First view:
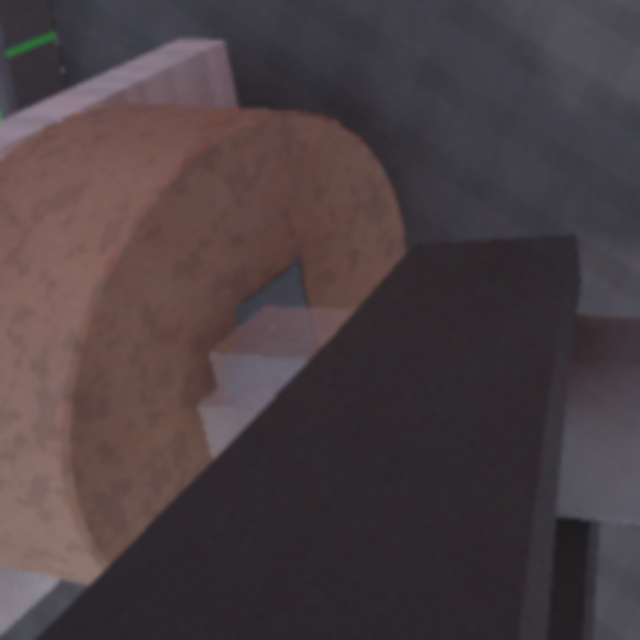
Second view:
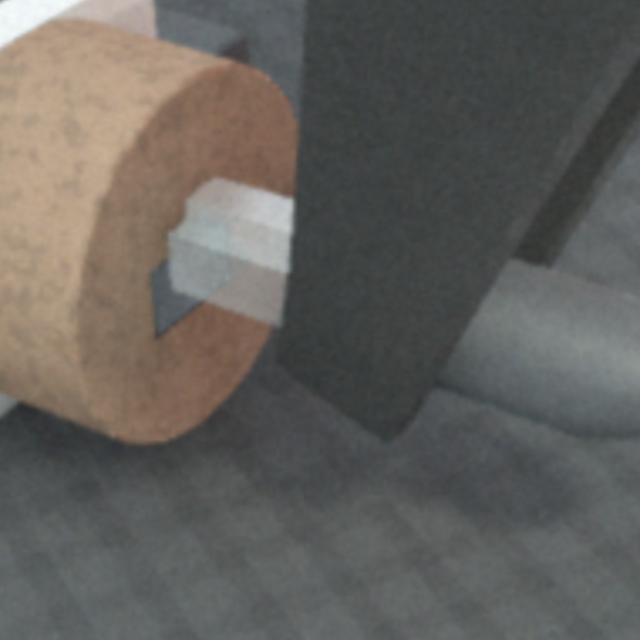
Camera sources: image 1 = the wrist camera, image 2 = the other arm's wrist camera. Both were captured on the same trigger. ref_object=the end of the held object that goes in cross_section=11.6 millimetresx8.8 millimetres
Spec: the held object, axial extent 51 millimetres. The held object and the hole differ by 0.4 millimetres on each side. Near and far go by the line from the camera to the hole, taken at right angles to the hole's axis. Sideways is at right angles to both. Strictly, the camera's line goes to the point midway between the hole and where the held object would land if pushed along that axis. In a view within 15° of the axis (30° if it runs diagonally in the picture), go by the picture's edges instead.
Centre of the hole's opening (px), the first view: [281, 346]
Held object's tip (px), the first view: [250, 387]
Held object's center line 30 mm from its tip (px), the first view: [556, 411]
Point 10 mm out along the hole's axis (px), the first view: [371, 358]
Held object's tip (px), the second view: [200, 234]
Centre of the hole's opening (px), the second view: [191, 275]
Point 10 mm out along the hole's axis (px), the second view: [272, 304]
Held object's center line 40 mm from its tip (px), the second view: [561, 352]
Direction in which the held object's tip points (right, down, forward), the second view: [-0.89, -0.31, 0.33]
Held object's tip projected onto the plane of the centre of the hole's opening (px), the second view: [188, 229]
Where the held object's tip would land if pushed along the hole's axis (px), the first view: [236, 385]

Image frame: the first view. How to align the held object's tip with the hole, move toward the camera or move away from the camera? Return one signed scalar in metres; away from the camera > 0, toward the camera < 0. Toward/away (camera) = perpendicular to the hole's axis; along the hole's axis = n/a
0.004

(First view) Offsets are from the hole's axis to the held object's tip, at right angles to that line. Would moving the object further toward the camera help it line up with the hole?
No

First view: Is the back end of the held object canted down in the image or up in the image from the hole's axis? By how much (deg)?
Up, 3 degrees

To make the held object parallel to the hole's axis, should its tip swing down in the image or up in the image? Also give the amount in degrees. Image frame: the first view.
Up, 3 degrees

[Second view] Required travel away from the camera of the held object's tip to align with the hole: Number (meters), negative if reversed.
0.003

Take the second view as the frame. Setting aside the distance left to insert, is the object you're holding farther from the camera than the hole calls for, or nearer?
Nearer
